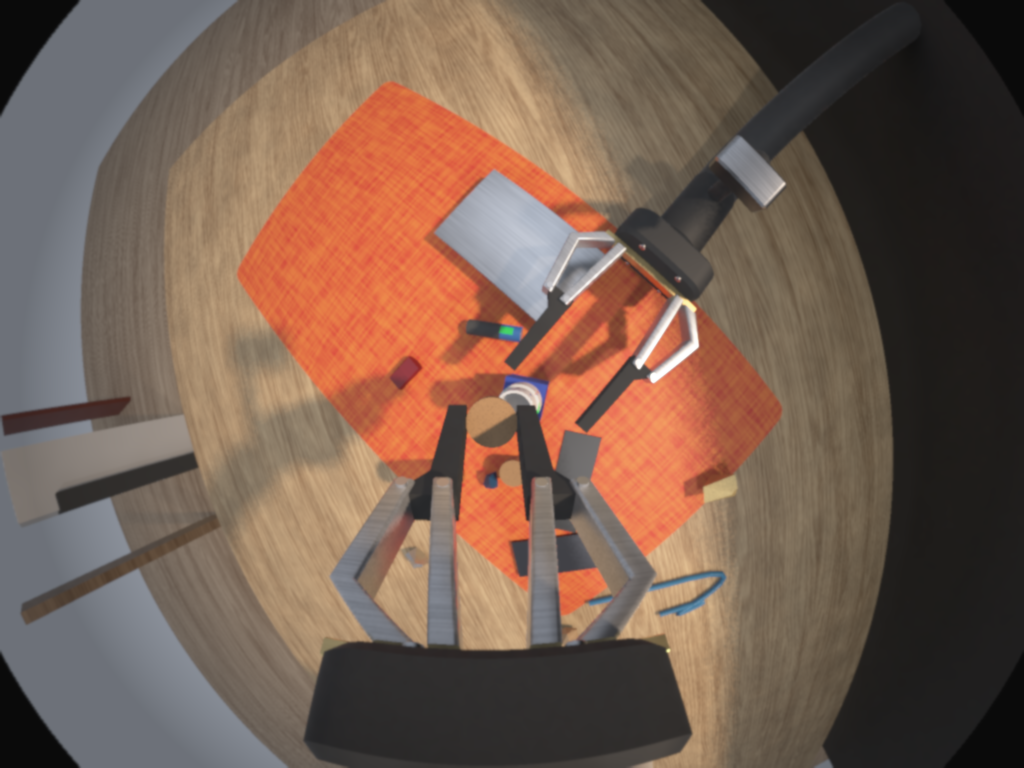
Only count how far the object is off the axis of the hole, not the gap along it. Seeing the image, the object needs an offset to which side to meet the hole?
The right
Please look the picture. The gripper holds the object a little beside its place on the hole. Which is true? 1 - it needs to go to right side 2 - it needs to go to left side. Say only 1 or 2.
1
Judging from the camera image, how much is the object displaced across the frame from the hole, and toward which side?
5.6 mm toward the left
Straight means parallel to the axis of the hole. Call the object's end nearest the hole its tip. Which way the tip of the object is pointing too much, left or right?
It points too much to the left.
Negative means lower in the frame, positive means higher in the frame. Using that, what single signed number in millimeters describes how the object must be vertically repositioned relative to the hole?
-4.4 mm
